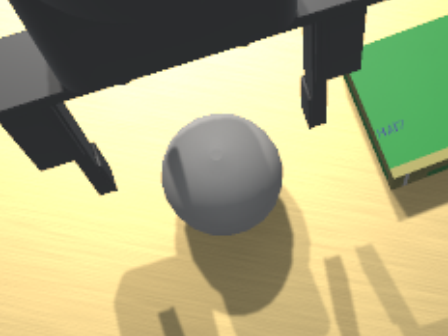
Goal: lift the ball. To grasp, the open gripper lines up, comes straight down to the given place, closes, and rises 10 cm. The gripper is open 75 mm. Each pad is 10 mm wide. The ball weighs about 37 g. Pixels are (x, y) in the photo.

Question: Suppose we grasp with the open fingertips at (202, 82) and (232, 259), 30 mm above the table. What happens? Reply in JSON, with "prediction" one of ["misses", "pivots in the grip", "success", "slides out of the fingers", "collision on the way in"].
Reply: {"prediction": "success"}
